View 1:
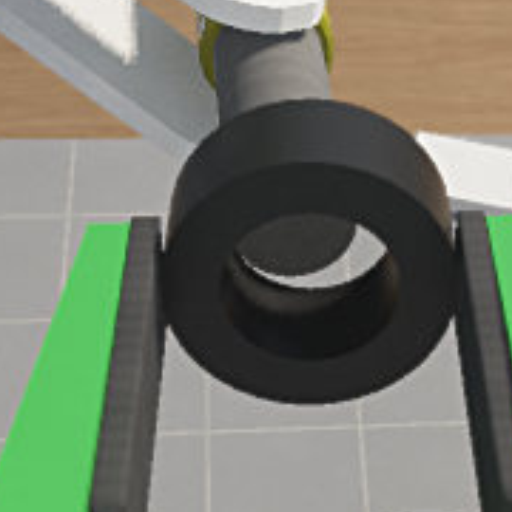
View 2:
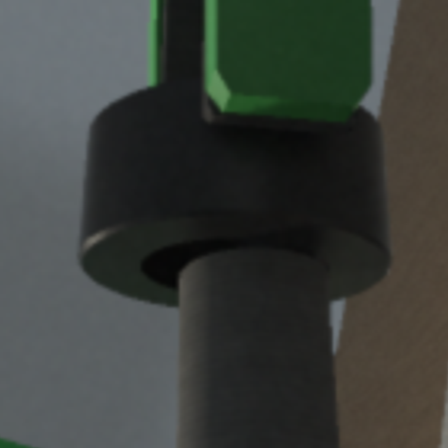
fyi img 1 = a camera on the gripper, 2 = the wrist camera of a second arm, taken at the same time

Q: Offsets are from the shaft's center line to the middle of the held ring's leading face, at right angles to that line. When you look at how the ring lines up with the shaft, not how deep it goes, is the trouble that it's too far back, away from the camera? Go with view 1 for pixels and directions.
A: No
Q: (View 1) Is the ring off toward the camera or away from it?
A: toward
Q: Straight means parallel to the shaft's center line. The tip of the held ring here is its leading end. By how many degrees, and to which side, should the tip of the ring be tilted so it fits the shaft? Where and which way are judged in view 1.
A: 5.7° to the left
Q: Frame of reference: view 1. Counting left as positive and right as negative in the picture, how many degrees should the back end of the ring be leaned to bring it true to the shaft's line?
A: -5.7°
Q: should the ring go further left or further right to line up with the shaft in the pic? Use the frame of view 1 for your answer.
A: further left
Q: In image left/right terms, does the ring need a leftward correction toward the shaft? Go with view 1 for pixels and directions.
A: Yes
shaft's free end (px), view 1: [293, 223]
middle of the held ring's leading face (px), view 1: [311, 219]
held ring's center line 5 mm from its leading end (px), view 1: [310, 253]
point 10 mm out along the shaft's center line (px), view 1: [304, 294]
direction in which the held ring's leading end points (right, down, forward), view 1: [-0.08, -0.53, 0.84]
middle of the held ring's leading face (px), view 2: [234, 269]
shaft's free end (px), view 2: [254, 279]
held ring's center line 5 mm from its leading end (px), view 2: [235, 204]
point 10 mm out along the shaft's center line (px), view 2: [251, 155]
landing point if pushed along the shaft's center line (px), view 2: [234, 285]
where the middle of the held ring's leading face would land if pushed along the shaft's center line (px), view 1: [310, 211]
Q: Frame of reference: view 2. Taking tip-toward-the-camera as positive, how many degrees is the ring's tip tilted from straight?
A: -5.6 degrees
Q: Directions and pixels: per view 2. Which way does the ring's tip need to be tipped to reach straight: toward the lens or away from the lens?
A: Toward the lens, by 5.6°.
